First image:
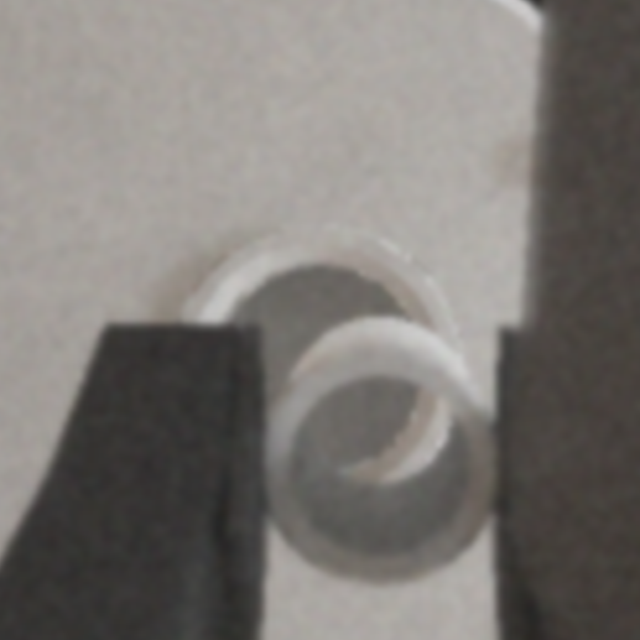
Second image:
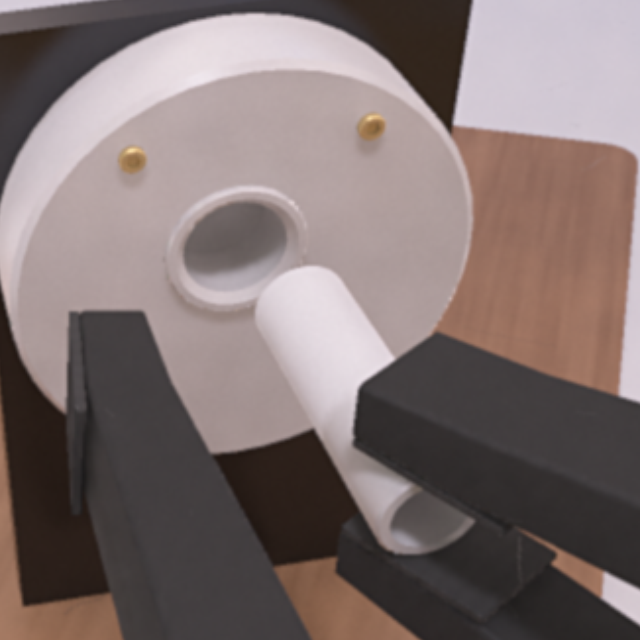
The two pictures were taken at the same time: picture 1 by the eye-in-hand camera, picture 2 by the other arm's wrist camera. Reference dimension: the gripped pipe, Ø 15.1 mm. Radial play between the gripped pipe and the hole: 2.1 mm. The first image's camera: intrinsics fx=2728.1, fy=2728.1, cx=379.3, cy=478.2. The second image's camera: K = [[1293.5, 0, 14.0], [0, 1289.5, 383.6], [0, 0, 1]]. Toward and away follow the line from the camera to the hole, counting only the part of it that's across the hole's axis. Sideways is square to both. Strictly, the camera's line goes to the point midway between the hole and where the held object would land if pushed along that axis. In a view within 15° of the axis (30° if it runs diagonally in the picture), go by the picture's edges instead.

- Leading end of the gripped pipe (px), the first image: (379, 412)
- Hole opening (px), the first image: (315, 370)
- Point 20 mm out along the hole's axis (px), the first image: (308, 373)
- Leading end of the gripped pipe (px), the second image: (299, 305)
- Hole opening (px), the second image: (237, 253)
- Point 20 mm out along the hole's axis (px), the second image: (270, 318)
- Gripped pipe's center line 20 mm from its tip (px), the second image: (346, 380)
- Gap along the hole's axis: 25 mm
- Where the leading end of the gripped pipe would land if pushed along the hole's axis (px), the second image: (255, 223)
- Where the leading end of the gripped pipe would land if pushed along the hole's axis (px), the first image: (381, 404)

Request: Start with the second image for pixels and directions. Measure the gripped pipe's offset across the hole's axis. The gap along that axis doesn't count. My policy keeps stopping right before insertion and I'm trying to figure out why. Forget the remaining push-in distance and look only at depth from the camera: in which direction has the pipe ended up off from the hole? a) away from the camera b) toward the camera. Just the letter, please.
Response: b

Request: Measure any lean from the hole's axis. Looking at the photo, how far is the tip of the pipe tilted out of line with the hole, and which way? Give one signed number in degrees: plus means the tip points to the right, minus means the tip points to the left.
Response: -2°

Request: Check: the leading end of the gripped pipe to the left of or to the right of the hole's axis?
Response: Right

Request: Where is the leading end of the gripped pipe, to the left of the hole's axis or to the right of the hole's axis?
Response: Right
